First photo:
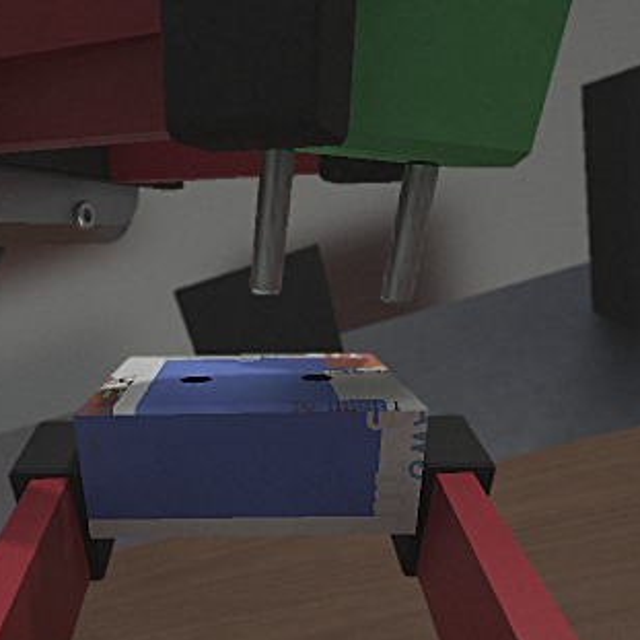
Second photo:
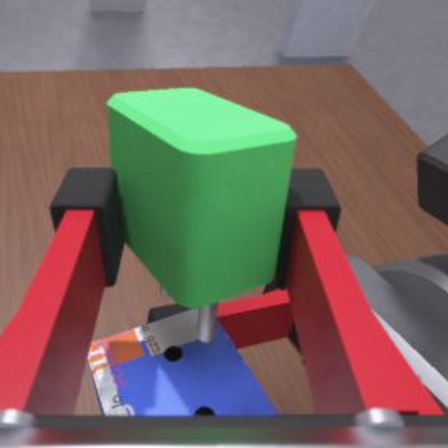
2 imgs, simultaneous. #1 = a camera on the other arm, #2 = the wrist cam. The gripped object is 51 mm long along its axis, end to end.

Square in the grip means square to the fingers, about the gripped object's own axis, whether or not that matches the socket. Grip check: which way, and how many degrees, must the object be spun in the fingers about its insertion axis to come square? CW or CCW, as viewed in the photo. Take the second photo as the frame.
CW 31°

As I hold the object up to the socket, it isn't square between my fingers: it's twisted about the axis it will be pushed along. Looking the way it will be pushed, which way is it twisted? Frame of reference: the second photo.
Counterclockwise

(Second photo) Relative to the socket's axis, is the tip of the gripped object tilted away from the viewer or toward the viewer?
toward

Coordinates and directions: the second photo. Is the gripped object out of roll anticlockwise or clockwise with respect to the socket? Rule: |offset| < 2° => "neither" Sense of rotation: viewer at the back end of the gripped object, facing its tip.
anticlockwise

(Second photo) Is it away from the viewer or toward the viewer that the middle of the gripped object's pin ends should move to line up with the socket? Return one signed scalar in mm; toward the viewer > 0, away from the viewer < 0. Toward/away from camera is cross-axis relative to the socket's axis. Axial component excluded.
11.5

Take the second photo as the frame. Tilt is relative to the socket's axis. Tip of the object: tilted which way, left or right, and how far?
2° to the left

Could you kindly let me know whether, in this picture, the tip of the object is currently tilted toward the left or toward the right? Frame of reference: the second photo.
The tip is tilted toward the left.

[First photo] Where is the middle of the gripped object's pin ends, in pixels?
[331, 297]

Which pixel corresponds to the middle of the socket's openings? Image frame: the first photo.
[256, 378]

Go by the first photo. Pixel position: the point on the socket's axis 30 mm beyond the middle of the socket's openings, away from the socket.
[254, 160]

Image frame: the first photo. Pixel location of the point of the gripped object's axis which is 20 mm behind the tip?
[355, 132]

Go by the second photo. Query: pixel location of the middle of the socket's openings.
[187, 383]

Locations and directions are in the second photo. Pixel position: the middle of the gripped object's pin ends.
[185, 313]

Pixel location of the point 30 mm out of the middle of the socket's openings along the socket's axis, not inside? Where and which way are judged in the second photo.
[187, 296]

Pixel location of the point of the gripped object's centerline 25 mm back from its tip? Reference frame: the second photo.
[189, 226]

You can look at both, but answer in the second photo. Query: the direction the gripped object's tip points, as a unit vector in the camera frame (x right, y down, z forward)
[-0.05, 0.88, 0.48]

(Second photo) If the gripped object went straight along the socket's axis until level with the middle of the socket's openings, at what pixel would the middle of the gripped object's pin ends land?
[186, 345]

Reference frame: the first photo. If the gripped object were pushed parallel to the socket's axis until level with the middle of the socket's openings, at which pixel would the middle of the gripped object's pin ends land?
[327, 383]

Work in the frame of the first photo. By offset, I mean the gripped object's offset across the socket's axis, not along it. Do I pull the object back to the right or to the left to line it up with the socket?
left

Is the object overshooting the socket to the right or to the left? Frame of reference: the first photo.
right

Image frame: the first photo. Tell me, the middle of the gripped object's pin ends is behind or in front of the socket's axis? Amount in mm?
in front, 3.4 mm
